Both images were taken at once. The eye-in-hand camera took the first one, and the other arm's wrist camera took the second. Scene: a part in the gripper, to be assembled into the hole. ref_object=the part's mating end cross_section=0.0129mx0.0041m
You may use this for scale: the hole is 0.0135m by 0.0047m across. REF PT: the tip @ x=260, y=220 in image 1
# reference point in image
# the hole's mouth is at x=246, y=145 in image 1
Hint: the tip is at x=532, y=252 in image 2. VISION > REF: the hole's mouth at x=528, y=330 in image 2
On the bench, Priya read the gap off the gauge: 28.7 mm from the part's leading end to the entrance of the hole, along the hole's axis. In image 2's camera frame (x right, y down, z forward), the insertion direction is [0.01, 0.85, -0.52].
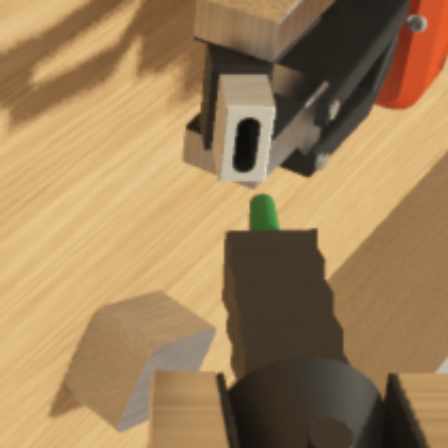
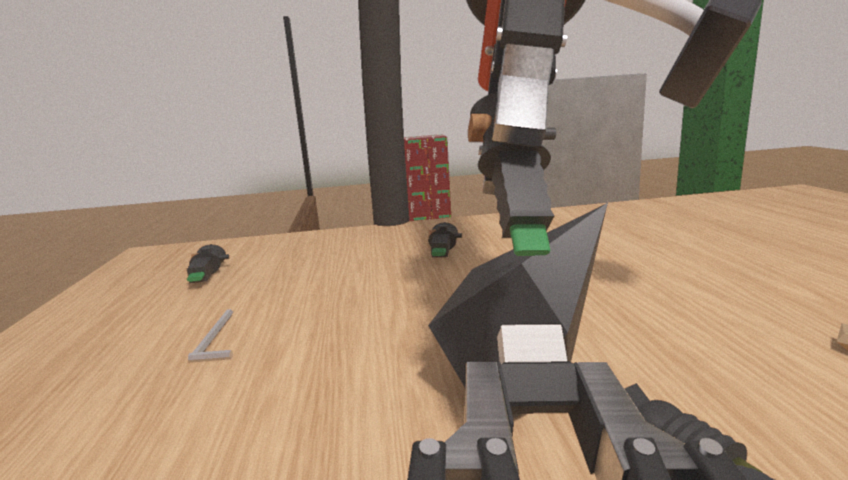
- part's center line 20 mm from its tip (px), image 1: x=276, y=310
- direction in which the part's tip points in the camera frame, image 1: [0.03, -0.60, 0.80]
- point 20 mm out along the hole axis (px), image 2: x=520, y=272
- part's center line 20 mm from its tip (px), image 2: x=523, y=206
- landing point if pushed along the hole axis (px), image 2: x=544, y=332
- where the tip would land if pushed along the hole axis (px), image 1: x=238, y=122
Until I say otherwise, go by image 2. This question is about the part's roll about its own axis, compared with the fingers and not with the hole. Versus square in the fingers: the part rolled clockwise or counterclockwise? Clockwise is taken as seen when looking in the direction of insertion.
counterclockwise
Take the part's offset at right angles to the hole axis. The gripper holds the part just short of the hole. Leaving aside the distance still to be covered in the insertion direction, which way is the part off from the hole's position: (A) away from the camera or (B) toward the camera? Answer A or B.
A
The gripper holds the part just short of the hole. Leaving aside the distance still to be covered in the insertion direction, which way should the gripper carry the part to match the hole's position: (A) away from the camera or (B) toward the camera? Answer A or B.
B
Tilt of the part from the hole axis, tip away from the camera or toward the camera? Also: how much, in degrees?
0 degrees
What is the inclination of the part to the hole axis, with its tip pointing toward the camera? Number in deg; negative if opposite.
0
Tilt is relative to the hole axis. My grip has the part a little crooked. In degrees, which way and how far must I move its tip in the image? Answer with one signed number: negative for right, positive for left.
3°
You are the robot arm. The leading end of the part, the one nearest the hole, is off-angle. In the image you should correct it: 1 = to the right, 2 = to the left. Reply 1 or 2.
2
